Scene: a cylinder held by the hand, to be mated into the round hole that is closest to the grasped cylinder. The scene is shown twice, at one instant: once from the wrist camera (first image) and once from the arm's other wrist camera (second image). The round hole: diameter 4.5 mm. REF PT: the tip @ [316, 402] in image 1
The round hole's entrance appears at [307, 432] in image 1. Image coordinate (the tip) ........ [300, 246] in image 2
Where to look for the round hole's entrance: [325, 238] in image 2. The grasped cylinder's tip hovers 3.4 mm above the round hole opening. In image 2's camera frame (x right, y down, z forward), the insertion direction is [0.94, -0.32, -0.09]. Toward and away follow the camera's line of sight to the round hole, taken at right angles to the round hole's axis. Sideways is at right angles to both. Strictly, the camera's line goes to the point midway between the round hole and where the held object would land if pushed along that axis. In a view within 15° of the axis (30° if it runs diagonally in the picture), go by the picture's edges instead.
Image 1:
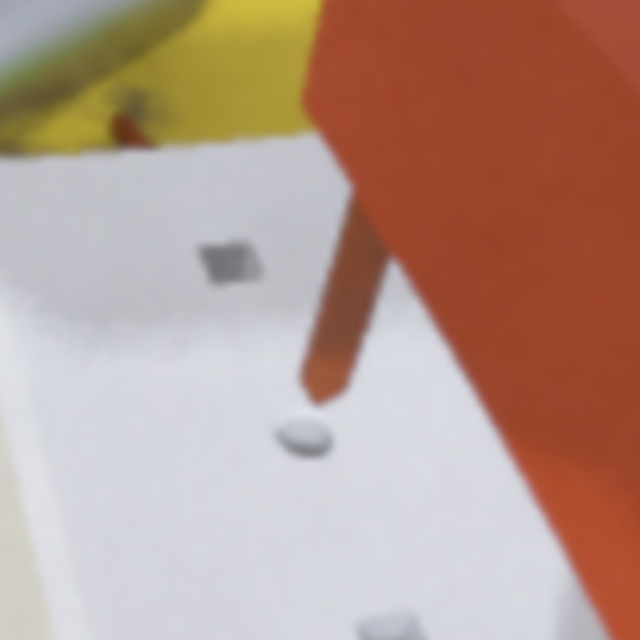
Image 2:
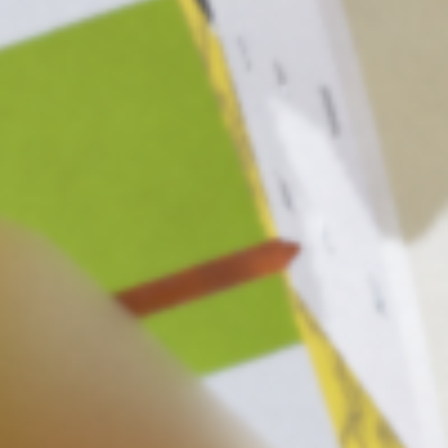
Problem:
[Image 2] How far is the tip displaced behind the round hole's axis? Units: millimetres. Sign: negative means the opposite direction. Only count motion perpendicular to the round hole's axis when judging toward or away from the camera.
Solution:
0.0
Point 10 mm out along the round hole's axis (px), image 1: [336, 340]
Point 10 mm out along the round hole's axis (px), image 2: [250, 263]
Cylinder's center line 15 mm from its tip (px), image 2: [187, 285]
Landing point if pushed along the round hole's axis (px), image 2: [325, 238]
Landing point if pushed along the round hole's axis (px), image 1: [307, 432]
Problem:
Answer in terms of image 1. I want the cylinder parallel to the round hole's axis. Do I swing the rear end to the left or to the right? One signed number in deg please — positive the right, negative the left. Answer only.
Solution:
0
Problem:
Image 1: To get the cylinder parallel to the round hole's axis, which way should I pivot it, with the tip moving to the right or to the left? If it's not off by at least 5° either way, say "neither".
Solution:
neither
